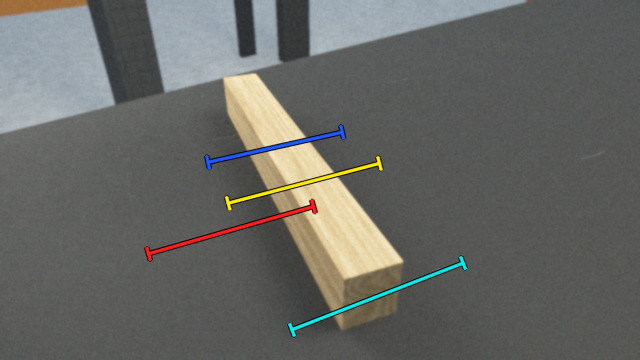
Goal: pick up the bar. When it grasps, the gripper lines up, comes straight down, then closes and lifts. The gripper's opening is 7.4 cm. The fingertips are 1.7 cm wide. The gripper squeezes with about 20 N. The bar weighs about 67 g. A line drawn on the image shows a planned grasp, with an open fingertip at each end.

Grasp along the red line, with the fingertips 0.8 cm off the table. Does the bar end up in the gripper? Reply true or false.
false
